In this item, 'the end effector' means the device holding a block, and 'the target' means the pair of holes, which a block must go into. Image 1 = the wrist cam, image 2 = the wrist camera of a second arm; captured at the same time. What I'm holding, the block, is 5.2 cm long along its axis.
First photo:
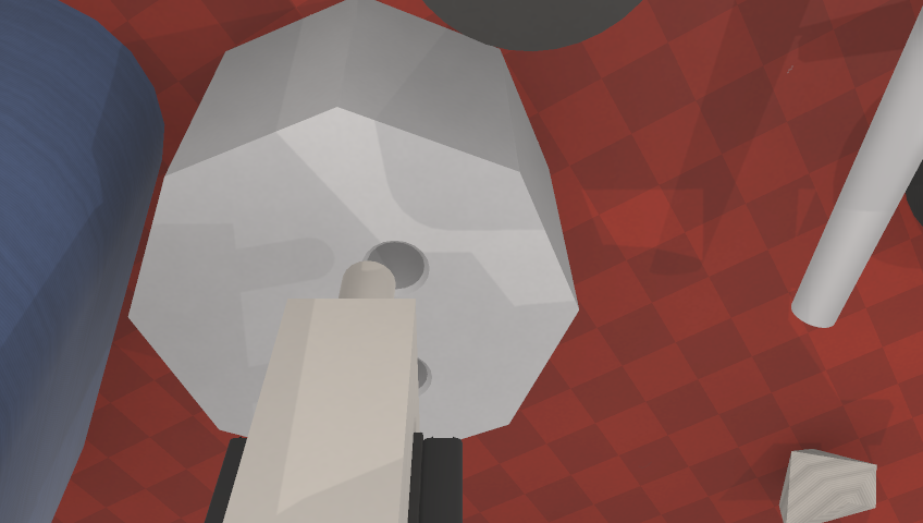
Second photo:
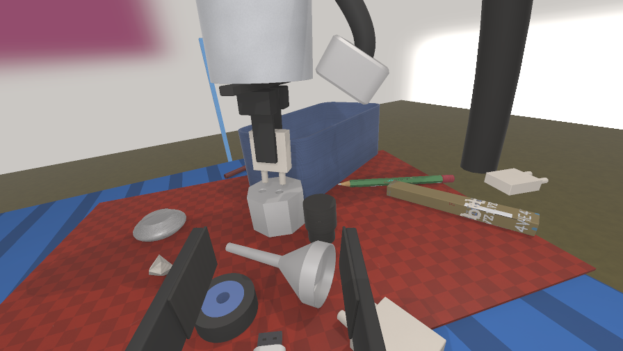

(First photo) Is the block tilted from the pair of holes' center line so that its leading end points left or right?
right

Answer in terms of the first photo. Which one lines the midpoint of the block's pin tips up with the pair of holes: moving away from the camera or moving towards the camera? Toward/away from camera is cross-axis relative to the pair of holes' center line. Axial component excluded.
away

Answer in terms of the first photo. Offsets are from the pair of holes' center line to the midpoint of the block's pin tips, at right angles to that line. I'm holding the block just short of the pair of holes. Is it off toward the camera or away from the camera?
It's off toward the camera.

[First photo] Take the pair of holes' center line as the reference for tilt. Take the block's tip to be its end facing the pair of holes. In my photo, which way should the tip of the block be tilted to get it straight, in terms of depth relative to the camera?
Toward the camera

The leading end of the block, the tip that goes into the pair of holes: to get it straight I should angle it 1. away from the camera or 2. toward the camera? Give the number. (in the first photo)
2
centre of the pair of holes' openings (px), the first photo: (398, 325)
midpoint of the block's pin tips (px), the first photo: (373, 343)
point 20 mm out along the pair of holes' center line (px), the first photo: (392, 436)
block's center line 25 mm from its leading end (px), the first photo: (352, 496)
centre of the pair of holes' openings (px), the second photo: (270, 191)
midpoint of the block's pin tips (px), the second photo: (274, 182)
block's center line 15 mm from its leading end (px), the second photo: (272, 168)
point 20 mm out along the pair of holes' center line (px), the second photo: (267, 172)
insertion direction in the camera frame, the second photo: [0.09, 0.90, 0.44]
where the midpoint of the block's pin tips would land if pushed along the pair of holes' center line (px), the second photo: (275, 190)
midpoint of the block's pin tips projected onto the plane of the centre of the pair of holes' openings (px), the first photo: (376, 303)

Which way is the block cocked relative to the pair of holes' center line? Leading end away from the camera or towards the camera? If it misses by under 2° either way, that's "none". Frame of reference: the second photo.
none
